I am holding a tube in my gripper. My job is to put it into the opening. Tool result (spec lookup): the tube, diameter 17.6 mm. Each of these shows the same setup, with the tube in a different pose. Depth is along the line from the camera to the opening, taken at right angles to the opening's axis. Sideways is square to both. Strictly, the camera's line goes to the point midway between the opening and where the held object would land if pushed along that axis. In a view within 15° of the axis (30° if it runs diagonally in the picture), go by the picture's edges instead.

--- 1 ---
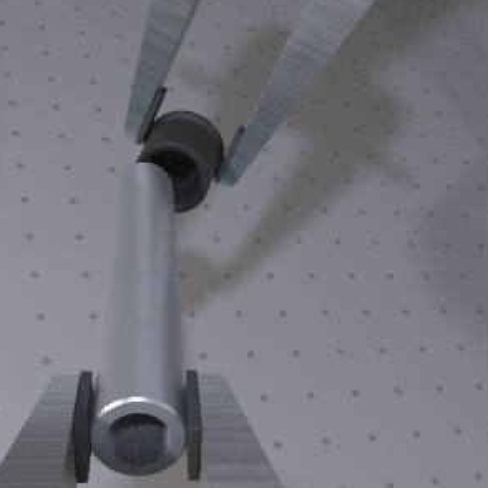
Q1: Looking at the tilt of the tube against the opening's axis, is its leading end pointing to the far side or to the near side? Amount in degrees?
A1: 11° to the far side
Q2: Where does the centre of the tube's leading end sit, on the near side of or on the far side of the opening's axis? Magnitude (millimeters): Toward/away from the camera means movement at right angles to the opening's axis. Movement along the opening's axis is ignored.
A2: 3.0 mm to the far side
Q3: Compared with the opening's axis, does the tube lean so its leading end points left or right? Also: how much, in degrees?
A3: 9° left
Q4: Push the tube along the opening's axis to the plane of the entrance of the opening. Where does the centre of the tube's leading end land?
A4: (150, 178)
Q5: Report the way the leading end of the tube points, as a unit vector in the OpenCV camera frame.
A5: [-0.06, -0.50, 0.86]

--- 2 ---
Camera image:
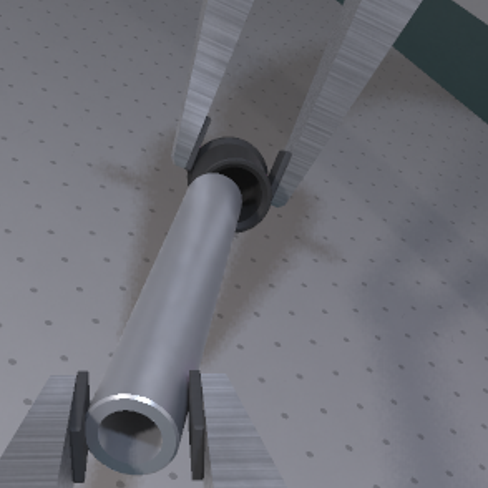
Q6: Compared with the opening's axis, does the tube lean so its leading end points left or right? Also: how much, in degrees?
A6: 11° right
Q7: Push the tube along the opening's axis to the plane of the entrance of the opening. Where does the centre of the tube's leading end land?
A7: (212, 197)
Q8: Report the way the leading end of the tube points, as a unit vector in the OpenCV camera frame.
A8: [0.13, -0.47, 0.87]

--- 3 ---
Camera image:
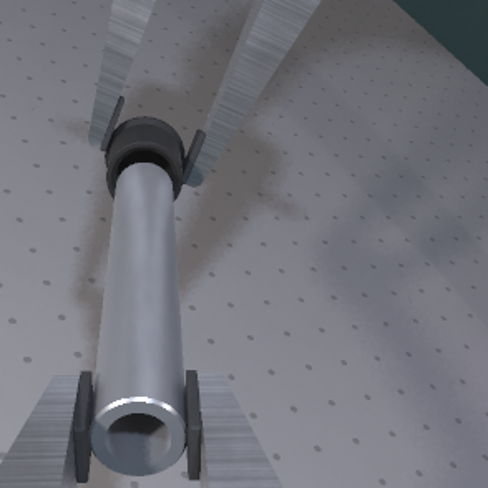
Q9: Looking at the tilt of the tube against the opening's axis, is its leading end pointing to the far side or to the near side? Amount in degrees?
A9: 0°
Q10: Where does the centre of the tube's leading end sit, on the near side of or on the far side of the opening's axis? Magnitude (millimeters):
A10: 0.0 mm
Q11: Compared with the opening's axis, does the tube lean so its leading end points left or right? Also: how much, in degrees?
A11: 0°
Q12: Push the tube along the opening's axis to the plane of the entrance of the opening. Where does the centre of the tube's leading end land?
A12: (144, 179)
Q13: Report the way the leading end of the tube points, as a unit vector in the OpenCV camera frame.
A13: [-0.06, -0.50, 0.86]

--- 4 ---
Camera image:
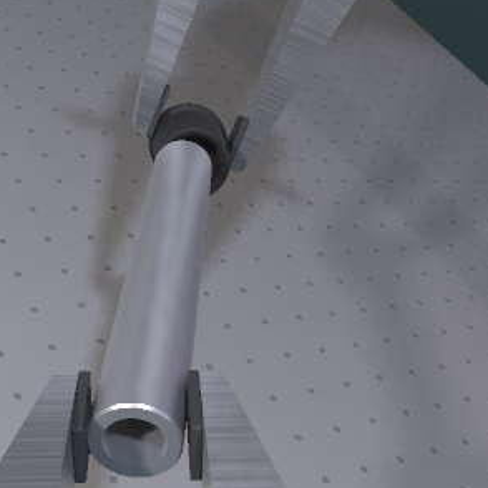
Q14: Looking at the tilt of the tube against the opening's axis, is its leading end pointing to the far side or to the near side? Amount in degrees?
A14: 1° to the near side
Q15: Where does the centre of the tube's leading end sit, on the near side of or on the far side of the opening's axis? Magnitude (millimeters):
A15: 5.7 mm to the near side
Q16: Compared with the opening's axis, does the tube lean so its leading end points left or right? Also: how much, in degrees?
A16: 9° right
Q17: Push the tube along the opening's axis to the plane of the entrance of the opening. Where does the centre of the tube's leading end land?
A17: (179, 150)
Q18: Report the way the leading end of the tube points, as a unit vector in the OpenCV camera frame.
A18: [0.04, -0.55, 0.83]

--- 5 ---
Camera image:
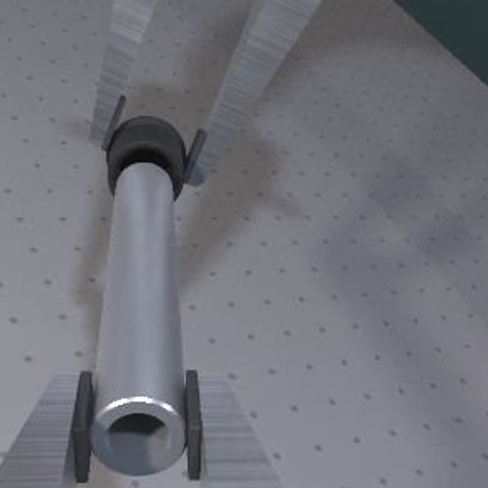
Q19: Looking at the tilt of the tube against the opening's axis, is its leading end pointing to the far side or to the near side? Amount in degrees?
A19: 0°
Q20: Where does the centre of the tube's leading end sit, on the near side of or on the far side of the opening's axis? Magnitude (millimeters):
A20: 0.0 mm
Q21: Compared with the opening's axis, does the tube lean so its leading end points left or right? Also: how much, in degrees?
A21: 0°
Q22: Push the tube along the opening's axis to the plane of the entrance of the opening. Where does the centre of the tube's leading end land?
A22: (144, 178)
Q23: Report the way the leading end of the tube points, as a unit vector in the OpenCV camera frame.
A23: [-0.06, -0.50, 0.86]

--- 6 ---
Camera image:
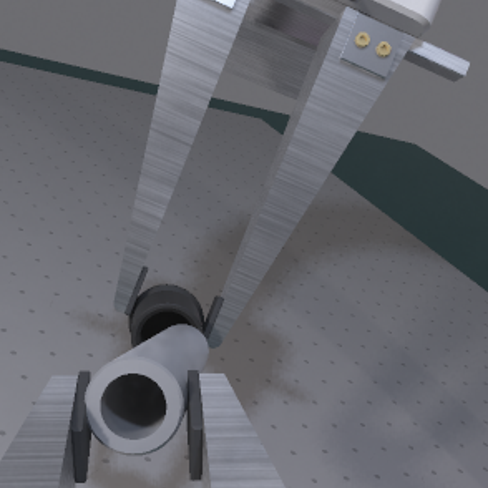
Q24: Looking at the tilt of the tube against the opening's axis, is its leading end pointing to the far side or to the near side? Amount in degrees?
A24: 13° to the far side
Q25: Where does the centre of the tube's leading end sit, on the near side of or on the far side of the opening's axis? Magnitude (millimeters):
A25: 2.1 mm to the far side
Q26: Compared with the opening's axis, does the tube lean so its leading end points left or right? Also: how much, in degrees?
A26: 5° right
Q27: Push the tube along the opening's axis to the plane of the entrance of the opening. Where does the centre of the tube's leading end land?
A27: (181, 343)
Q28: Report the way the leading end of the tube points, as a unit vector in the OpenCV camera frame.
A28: [0.04, -0.04, 1.00]

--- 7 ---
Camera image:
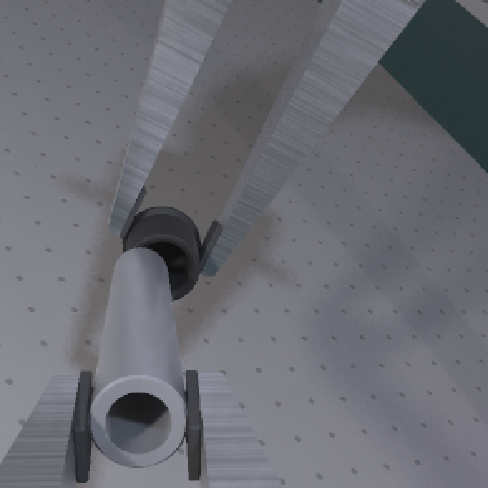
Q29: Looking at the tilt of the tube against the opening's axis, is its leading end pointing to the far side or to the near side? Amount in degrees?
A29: 12° to the far side
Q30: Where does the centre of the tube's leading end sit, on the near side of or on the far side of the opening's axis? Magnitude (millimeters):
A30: 0.2 mm to the near side
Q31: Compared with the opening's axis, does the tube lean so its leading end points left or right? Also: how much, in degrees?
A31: 1° left
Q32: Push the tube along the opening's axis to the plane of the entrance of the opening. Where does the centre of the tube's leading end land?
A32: (140, 269)
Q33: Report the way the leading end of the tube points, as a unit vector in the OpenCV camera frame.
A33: [-0.08, -0.27, 0.96]

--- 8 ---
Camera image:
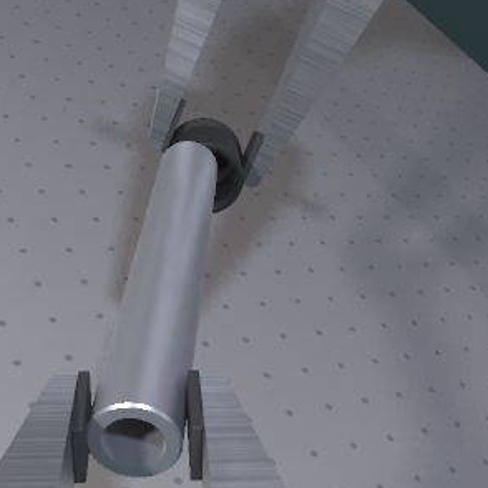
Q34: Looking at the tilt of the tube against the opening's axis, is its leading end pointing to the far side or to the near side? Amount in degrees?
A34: 3° to the near side
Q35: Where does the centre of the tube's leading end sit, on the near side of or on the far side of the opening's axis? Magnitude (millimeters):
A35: 9.4 mm to the near side
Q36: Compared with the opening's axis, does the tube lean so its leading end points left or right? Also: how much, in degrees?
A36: 7° right
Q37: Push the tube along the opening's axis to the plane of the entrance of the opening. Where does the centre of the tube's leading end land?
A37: (187, 154)
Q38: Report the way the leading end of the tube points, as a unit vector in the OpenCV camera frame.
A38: [0.06, -0.55, 0.83]
